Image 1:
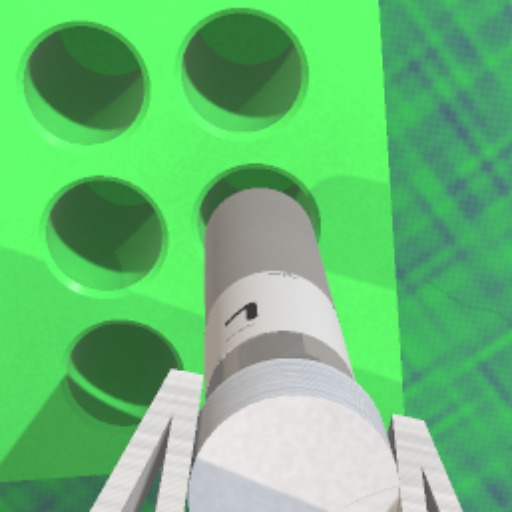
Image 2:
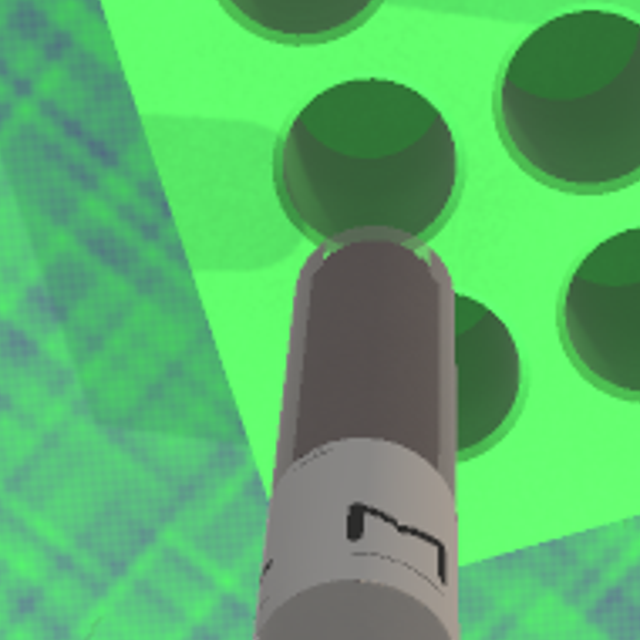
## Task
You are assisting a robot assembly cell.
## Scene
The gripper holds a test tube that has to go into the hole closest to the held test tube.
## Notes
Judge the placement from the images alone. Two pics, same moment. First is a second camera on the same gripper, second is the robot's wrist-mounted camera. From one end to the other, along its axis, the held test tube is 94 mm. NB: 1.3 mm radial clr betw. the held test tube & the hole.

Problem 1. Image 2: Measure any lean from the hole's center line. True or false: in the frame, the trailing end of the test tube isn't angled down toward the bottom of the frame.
False
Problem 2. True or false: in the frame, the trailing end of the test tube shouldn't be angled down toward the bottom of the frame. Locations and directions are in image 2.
True
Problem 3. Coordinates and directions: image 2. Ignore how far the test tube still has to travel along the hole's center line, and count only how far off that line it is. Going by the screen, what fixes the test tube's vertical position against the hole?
Bring it higher
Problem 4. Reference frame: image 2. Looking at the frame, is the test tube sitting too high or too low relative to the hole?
Too low
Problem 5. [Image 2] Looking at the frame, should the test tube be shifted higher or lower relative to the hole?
Higher
